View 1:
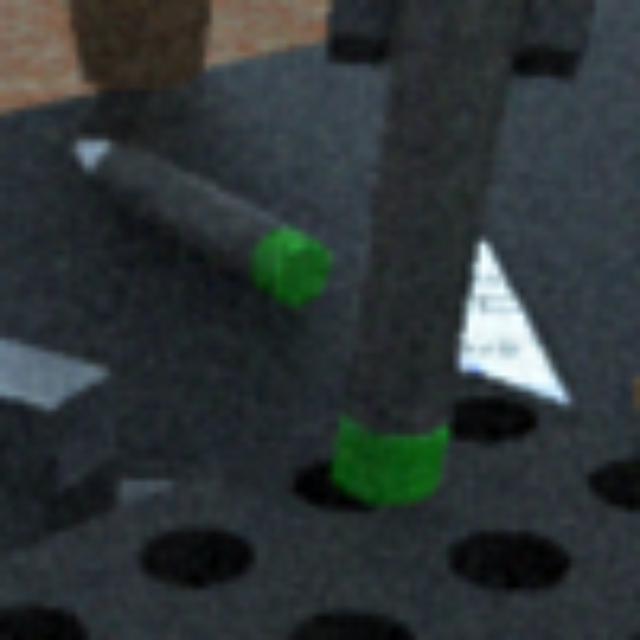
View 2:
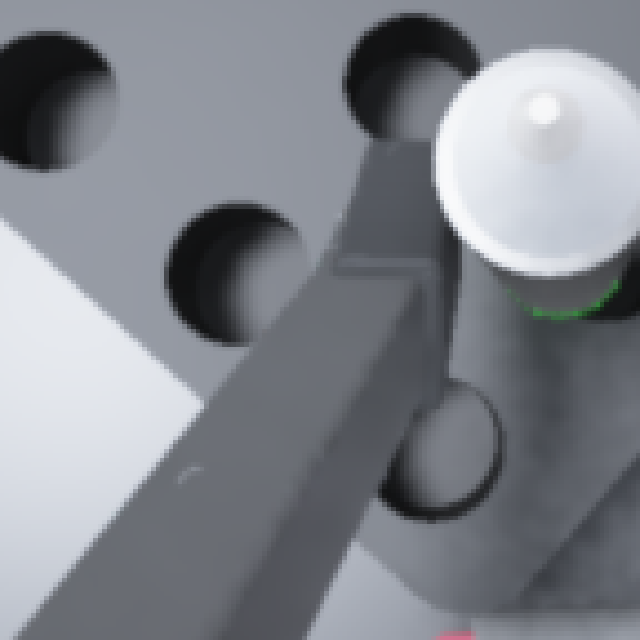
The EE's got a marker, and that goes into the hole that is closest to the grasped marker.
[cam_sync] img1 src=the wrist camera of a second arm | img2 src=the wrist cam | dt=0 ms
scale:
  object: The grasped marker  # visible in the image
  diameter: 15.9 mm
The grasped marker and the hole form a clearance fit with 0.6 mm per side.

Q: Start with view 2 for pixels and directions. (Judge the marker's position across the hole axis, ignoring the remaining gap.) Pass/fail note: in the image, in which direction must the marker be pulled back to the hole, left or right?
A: Right
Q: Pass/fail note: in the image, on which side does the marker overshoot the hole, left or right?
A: Left
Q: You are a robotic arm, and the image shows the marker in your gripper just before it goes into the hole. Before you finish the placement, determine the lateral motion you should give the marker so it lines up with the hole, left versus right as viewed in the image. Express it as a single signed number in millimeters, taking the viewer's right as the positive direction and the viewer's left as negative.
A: +5.5 mm
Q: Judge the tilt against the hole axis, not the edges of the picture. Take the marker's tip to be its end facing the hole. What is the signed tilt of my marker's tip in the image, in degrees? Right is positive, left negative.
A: 4.5°
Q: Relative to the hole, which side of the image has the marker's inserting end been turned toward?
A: Right
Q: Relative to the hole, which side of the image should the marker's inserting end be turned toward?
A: Left
